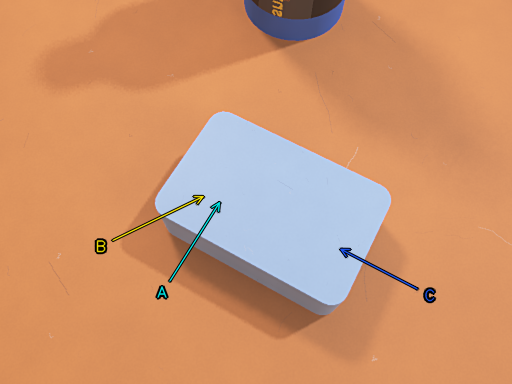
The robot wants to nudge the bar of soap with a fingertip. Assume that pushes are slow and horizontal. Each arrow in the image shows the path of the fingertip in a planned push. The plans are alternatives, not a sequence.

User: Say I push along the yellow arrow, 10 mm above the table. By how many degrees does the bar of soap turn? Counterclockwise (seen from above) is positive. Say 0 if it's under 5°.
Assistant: -14

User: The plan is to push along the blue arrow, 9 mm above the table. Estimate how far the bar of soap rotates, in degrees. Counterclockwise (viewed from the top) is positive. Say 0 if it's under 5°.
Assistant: 0

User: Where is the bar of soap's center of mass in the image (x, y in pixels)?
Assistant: [272, 210]
